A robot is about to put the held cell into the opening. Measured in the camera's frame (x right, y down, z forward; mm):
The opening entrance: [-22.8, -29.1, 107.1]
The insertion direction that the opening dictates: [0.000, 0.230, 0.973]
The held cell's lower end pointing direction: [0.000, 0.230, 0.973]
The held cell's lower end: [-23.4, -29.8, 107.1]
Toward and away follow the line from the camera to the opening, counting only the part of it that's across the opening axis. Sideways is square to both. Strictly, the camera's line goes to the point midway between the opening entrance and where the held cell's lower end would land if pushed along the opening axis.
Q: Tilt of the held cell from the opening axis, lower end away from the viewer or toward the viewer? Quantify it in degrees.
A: 0 degrees

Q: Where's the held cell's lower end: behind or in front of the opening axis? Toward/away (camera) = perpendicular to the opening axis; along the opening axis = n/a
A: behind

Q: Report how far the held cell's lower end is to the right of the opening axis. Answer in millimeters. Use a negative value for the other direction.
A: -0.3
